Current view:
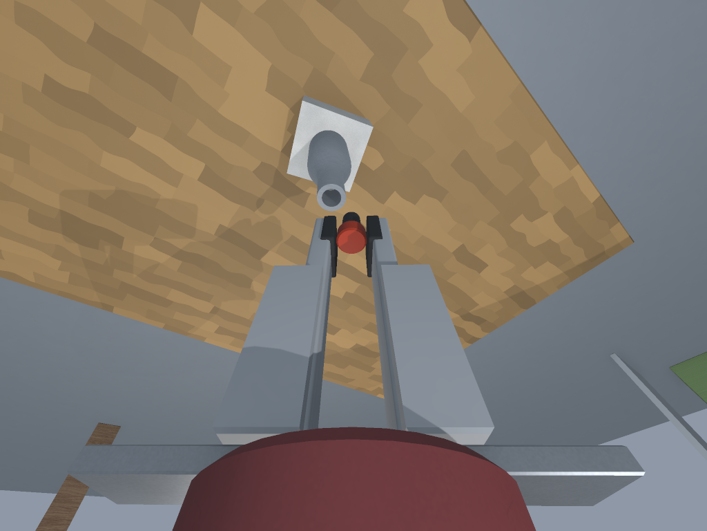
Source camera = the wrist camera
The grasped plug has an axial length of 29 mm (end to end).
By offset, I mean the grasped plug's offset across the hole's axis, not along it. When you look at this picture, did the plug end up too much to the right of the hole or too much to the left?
right
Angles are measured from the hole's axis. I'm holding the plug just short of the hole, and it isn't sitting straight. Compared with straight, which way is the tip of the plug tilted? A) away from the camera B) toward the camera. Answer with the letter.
A
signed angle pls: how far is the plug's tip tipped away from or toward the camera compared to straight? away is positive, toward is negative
+4°
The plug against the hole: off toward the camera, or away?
away
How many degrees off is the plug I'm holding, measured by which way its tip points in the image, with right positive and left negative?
4°
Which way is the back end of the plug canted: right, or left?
It's canted left.
